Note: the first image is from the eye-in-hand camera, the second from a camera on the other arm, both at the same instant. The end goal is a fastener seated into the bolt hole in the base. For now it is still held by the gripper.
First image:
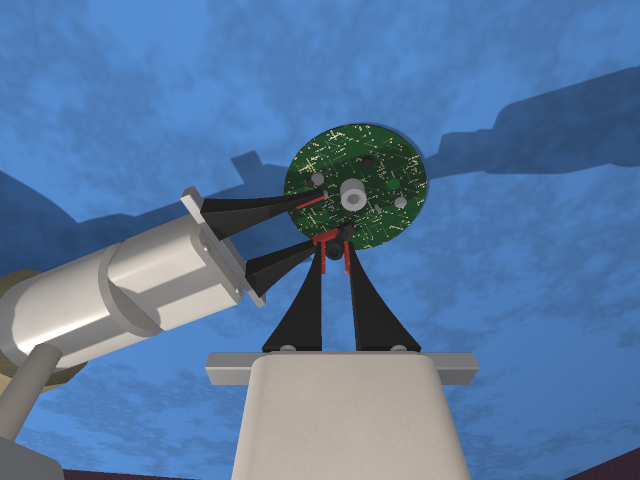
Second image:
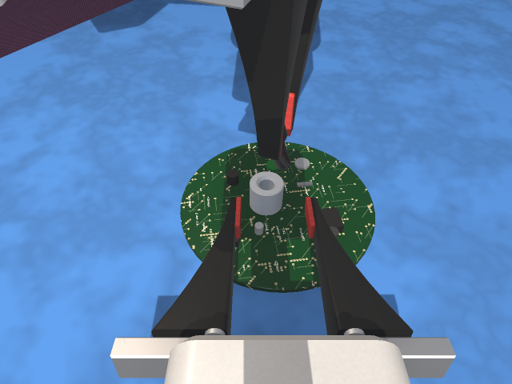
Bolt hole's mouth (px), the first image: (354, 200)
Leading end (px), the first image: (343, 232)
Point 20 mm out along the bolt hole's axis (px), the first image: (357, 220)
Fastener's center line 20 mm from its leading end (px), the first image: (334, 250)
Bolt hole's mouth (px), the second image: (266, 182)
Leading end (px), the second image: (283, 164)
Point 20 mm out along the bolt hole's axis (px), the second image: (268, 147)
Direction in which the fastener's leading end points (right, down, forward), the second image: [0.24, 0.50, 0.83]
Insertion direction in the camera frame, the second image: [-0.01, 0.68, 0.73]
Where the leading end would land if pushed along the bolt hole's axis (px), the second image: (280, 198)
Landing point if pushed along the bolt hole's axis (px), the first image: (341, 212)

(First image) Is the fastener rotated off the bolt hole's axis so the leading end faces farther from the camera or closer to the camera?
Farther

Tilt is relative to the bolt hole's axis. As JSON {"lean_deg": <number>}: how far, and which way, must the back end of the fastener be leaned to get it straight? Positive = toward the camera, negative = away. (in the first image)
{"lean_deg": -13.0}

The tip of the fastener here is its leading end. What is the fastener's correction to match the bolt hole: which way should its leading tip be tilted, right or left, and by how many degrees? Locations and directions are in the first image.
Left, 14.0 degrees

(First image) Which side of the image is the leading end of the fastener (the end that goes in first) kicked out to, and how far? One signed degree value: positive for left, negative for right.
-14.0°

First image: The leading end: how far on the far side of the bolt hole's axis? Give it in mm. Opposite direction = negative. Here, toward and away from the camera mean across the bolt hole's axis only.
7.1

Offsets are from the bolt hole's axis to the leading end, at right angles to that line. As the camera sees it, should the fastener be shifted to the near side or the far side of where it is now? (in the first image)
the near side

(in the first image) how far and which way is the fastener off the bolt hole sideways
8.1 mm left

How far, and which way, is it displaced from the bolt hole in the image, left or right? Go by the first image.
8.1 mm left

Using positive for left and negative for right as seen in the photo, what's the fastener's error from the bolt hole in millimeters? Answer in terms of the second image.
-6.2 mm

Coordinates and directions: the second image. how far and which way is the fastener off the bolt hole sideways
6.2 mm right
